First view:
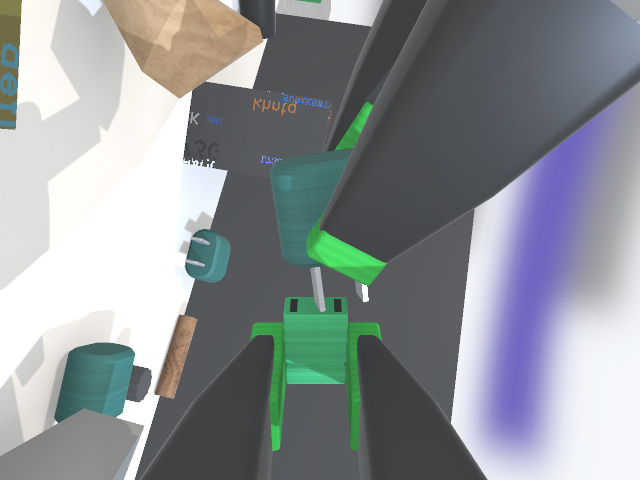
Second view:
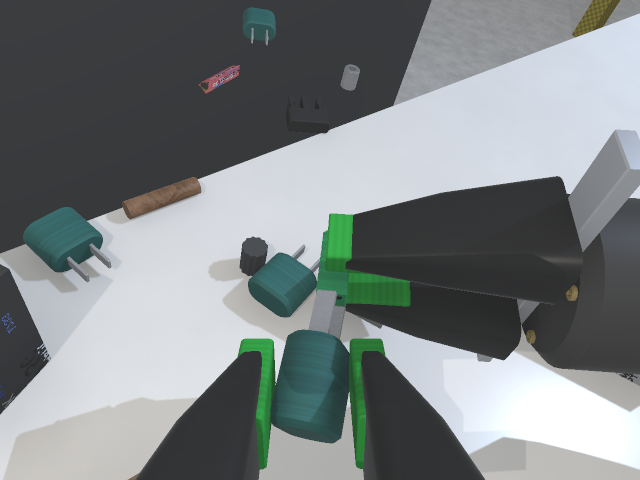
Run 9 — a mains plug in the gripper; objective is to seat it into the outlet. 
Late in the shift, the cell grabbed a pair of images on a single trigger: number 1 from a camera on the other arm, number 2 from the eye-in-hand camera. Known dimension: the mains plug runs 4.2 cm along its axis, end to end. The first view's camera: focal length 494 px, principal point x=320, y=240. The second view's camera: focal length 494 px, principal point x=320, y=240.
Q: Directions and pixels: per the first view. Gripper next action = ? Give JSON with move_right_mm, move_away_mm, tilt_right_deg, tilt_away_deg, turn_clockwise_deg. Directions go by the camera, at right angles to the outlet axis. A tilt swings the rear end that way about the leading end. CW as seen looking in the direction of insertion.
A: {"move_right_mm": -7.4, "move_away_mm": 0.1, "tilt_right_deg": 7, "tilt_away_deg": -5, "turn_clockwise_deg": 15}

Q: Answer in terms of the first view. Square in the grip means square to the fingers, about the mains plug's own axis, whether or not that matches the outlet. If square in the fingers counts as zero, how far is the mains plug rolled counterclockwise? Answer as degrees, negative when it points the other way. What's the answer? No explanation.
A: 15.3
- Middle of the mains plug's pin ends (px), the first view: x=341, y=303
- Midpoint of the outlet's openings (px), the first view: x=315, y=305
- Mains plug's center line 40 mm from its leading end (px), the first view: x=325, y=165
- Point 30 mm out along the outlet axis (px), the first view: x=315, y=208
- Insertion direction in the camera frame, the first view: [0.00, 0.91, 0.42]
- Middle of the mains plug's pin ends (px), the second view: x=331, y=298
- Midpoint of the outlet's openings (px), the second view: x=330, y=305
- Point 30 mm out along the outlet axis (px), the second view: x=321, y=393
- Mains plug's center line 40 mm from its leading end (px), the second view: x=306, y=426
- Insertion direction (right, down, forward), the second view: [0.10, -0.82, 0.56]
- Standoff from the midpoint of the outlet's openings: 1.0 mm
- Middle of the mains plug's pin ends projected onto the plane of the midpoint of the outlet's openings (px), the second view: x=332, y=295
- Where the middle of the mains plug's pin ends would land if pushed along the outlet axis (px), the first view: x=341, y=306

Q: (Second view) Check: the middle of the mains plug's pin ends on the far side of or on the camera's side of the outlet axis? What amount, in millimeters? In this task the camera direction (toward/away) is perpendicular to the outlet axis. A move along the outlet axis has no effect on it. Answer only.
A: Camera's side, 7.4 mm

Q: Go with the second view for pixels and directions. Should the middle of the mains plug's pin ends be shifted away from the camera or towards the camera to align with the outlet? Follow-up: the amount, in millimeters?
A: Away, 7.4 mm
